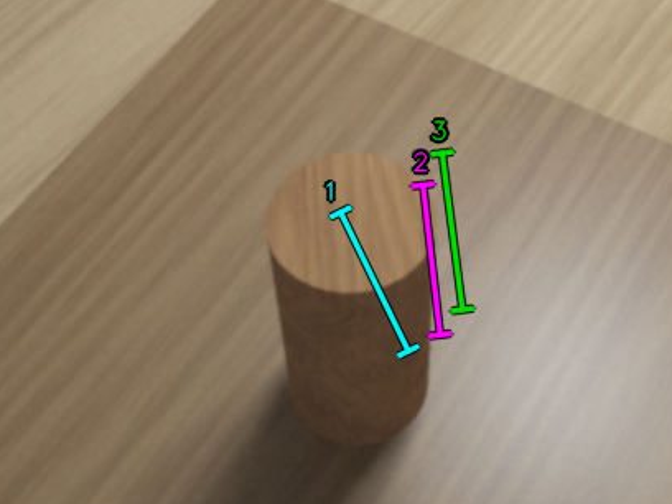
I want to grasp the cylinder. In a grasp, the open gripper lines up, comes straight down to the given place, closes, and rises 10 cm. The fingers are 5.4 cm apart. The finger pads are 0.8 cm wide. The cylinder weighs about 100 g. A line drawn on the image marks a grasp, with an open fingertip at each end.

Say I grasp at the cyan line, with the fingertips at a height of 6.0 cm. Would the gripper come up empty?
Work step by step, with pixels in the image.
Open fingertips: (340, 212) and (408, 351)
Way in: clear.
The fingers overlap it by 3.5 cm from their tips.
Width at the pads: 4.6 cm
Once gripped, the pads press on it about 5° from head-on.
Weight: about 100 g
Center of mass: (355, 307), 0.6 cm horizontally from the middle of where it's gripped
The pads can hold that.
Answer: No
